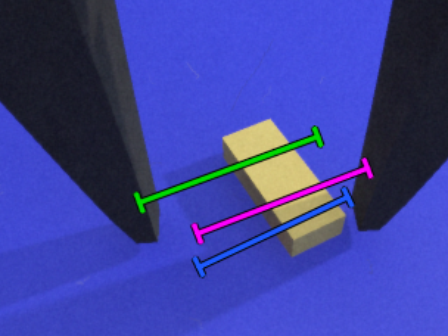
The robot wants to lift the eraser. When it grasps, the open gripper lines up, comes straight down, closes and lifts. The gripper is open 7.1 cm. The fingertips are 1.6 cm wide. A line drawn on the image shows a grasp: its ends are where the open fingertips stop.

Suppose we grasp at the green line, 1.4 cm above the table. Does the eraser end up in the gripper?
No
